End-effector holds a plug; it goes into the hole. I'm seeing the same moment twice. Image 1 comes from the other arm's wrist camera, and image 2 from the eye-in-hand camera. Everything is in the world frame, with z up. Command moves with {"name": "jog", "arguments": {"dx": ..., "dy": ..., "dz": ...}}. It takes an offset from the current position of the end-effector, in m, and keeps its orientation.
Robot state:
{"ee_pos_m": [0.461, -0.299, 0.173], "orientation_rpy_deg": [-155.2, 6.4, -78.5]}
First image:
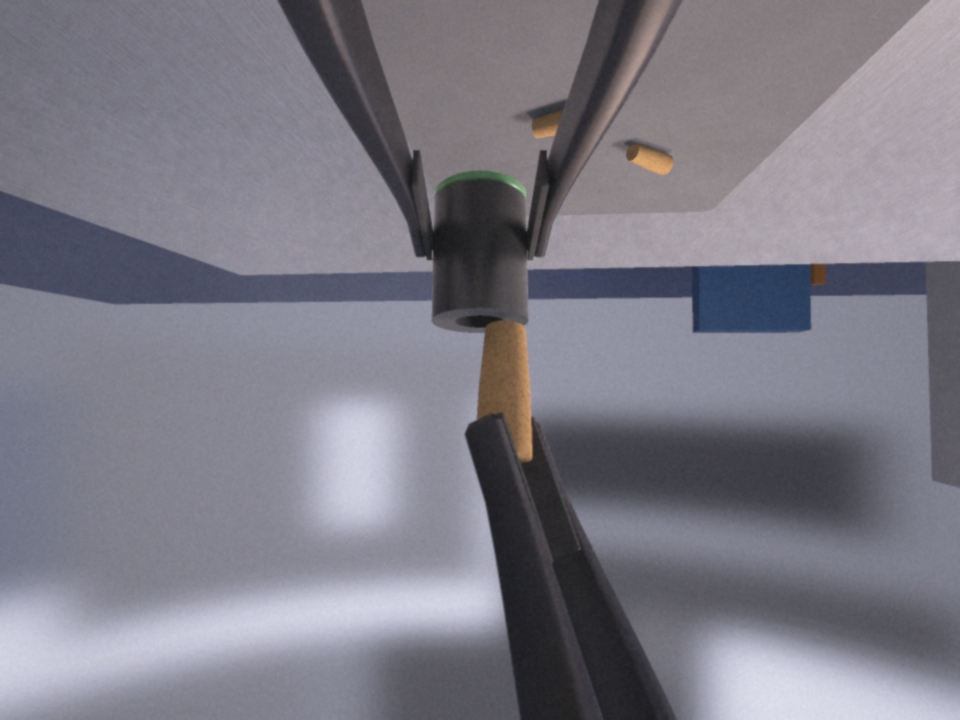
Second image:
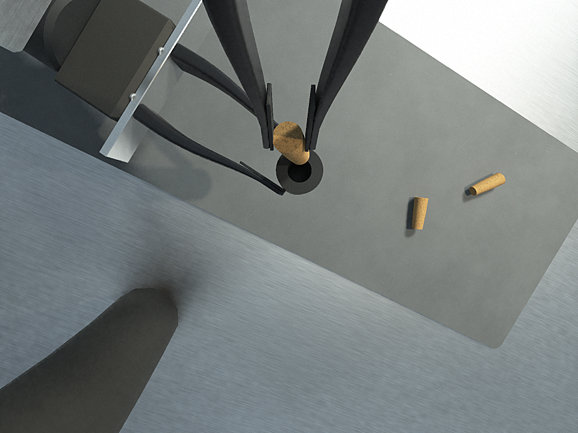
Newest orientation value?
[-155.2, 6.4, -78.5]
